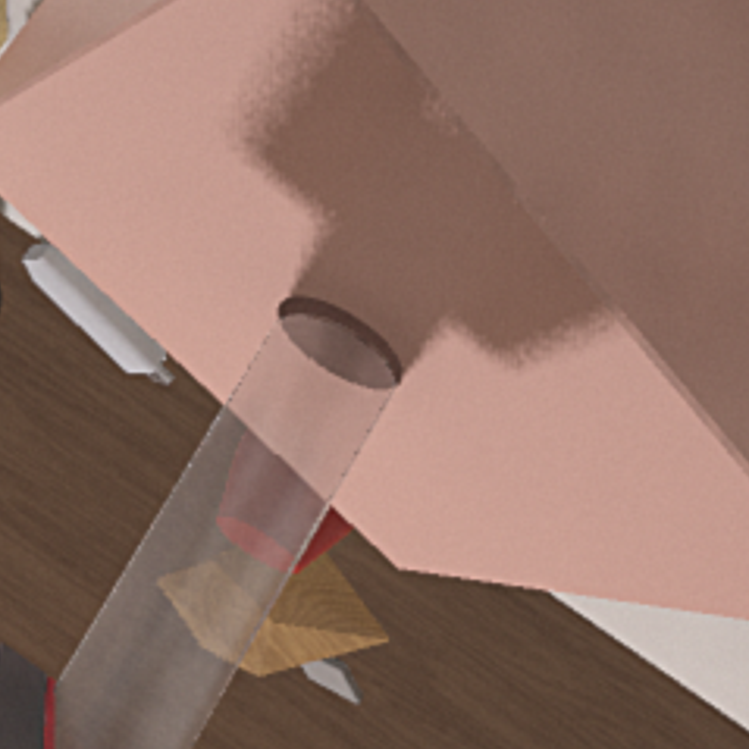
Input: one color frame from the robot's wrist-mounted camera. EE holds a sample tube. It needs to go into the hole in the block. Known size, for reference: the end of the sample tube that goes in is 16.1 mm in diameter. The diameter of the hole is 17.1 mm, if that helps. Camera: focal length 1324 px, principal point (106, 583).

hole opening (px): (339, 344)
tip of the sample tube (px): (336, 353)
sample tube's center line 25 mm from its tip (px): (231, 532)
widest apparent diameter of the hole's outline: 144 px
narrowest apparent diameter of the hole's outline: 61 px
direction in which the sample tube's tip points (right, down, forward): [0.51, -0.84, 0.20]
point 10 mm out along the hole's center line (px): (294, 411)
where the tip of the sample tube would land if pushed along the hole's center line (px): (345, 339)
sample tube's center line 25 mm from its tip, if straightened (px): (220, 526)

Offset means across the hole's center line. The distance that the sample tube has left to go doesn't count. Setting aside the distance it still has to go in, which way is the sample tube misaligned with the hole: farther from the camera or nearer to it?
Nearer

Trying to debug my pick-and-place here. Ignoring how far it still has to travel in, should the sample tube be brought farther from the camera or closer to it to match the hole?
Farther

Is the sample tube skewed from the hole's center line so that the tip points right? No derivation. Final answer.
no

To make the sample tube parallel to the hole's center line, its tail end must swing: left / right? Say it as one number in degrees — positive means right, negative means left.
-3

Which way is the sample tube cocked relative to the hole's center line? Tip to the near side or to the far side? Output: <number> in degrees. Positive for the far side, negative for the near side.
1
